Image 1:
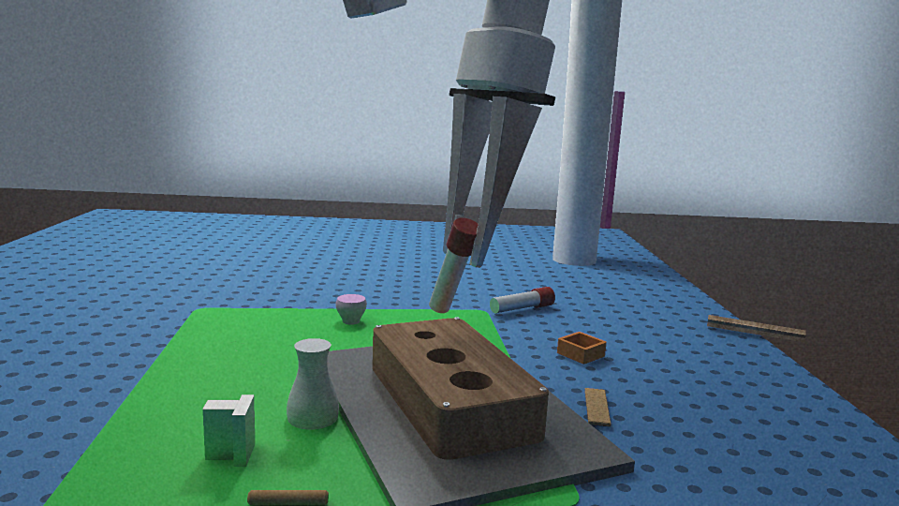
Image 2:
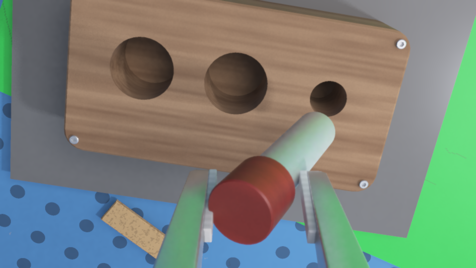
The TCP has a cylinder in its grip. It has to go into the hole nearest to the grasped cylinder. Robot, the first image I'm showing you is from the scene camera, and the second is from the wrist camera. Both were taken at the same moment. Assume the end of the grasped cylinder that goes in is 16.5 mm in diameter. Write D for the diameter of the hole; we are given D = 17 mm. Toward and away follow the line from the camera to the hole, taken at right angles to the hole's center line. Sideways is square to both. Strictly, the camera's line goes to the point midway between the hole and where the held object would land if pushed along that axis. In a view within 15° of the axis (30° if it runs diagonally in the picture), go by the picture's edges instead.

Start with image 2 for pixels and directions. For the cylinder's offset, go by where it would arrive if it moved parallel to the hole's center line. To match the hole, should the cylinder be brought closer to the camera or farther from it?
Closer
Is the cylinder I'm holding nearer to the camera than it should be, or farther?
It's farther than it should be.
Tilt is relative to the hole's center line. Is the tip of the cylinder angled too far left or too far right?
Too far right
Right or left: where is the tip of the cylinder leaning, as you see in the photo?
right
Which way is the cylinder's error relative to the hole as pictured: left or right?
Left
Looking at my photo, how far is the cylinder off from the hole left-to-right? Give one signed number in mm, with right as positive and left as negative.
-10.7 mm
